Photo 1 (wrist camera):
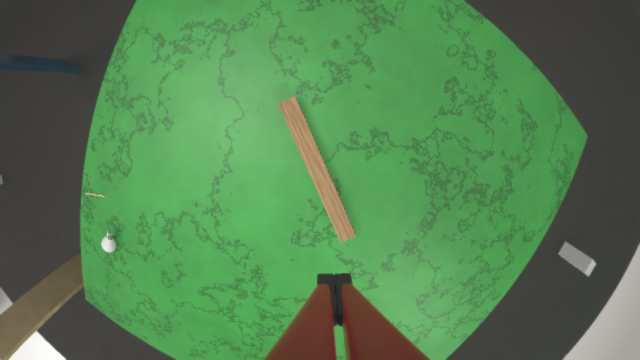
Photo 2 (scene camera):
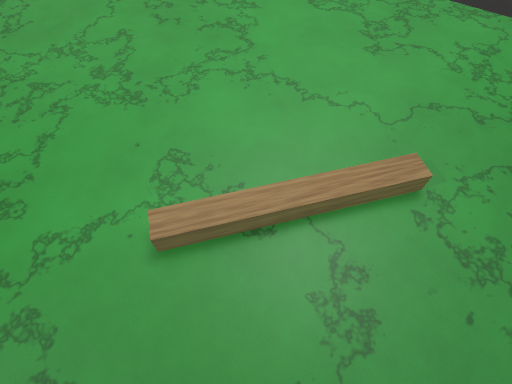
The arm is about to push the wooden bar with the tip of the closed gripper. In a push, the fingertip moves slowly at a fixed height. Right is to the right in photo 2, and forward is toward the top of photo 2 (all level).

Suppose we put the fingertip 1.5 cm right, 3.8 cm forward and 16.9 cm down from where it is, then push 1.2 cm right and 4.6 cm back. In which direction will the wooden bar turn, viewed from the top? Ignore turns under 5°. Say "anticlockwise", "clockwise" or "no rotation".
clockwise
